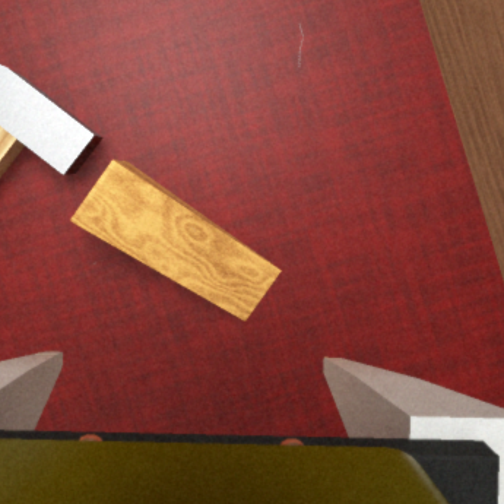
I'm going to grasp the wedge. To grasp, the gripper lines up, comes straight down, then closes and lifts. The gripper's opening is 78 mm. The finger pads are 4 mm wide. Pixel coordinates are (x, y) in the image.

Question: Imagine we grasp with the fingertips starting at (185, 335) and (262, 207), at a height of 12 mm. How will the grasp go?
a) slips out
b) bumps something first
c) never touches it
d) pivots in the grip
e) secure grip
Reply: e
